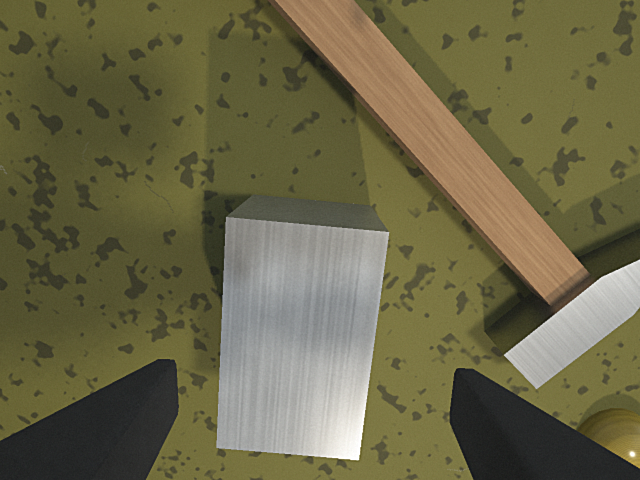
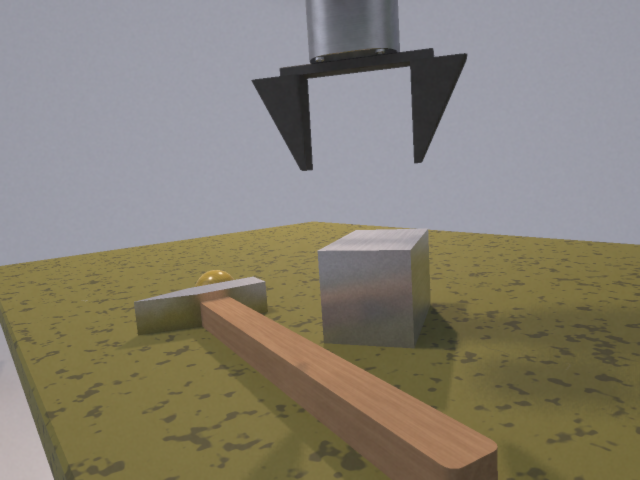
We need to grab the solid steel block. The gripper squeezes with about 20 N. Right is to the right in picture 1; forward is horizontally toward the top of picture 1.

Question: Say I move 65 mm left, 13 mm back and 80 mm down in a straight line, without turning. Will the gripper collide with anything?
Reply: Yes
